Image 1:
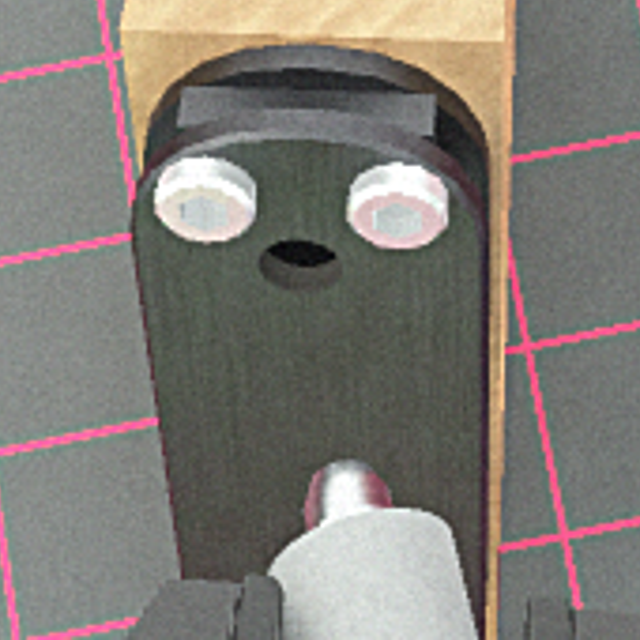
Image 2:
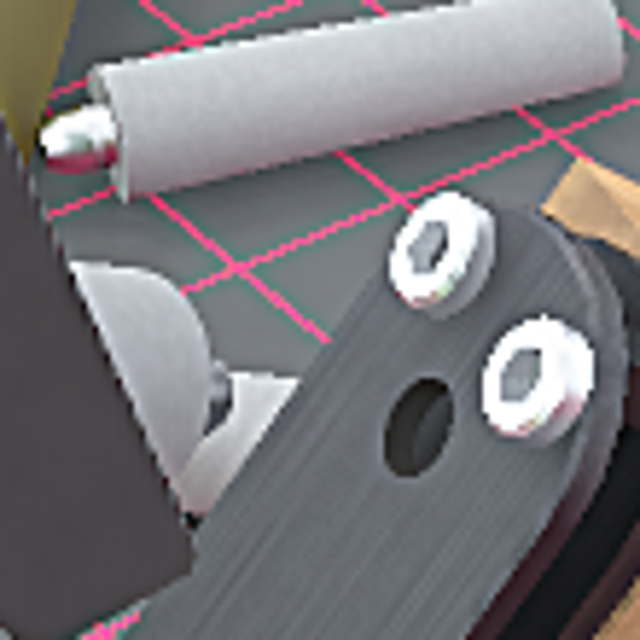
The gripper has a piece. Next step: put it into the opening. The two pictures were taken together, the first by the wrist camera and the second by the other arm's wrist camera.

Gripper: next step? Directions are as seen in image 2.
Swing the piece's tail end 10 deg toward the top of the picture and 14 deg away from the viewer, pivoting on its leading end. Move the piece 2.3 mm toward the top of the picture and 3.2 mm away from the viewer. Then guide it straight in.
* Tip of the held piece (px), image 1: (340, 476)
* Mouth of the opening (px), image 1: (300, 266)
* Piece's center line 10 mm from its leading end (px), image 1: (378, 634)
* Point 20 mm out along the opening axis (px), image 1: (265, 547)
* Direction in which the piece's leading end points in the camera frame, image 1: [-0.24, -0.66, 0.71]
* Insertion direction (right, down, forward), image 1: [0.05, -0.63, 0.78]
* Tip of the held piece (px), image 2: (206, 395)
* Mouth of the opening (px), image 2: (418, 427)
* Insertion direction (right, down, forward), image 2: [0.65, 0.26, 0.71]
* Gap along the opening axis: 14.6 mm
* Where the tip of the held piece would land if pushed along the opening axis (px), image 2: (437, 482)
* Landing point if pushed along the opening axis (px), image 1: (360, 276)

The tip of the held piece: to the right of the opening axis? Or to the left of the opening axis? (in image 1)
Right

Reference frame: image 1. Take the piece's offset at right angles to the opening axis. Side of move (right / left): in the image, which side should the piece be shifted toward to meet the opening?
Left
